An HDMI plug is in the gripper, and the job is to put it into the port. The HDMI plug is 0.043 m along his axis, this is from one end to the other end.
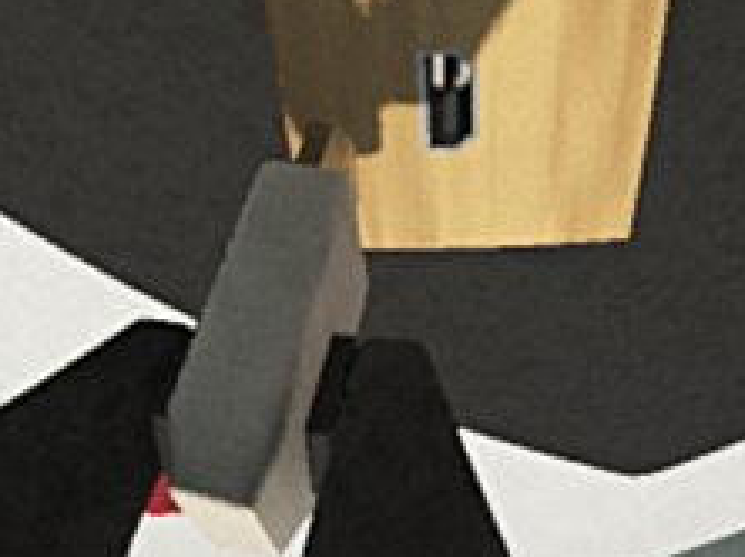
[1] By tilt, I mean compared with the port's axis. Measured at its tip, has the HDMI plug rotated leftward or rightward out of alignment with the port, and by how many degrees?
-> Rightward, 8°

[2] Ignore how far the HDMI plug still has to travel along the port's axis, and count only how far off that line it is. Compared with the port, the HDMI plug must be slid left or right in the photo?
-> Right

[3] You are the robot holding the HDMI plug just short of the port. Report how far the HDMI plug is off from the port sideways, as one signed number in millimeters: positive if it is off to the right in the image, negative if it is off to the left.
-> -12.3 mm

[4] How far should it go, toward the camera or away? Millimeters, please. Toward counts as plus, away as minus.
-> +3.3 mm

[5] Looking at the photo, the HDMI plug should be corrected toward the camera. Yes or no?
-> Yes

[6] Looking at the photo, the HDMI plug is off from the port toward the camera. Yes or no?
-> No
